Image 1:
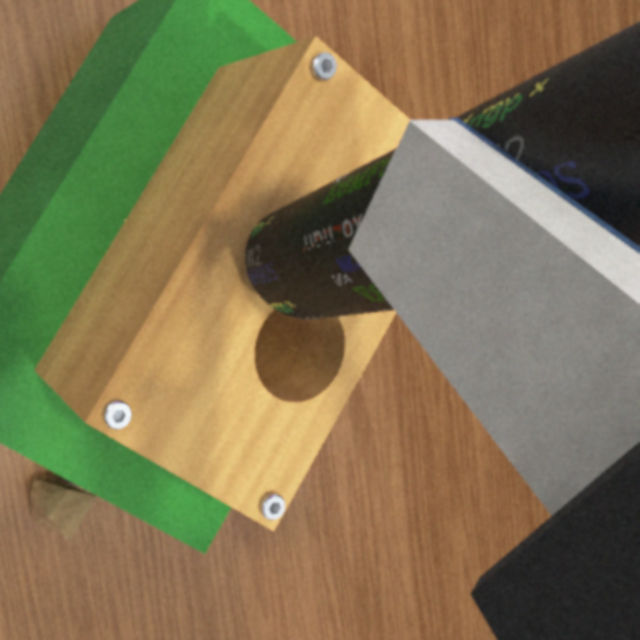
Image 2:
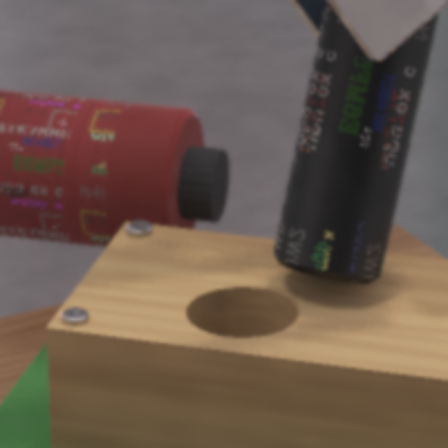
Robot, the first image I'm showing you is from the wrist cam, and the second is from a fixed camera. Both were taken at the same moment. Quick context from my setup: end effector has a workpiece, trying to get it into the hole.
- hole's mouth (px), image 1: (300,349)
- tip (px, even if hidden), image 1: (297,263)
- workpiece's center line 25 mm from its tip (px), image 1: (360,244)
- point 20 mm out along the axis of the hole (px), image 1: (368,374)
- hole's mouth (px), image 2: (242,312)
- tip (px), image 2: (325,272)
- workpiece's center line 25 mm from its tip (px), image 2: (346,173)
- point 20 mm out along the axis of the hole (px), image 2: (242,237)
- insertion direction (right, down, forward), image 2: [0.02, 0.87, 0.50]
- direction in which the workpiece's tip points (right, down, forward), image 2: [-0.20, 0.96, 0.20]
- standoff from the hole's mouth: 4.5 mm
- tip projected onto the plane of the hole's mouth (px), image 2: (324,289)
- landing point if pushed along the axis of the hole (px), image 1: (284,261)
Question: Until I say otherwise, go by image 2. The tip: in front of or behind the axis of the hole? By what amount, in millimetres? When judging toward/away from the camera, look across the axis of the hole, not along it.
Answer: 12.9 mm behind
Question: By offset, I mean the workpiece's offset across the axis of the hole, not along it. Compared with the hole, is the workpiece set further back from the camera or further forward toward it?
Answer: Further back
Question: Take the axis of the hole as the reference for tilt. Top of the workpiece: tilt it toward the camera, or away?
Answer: Toward
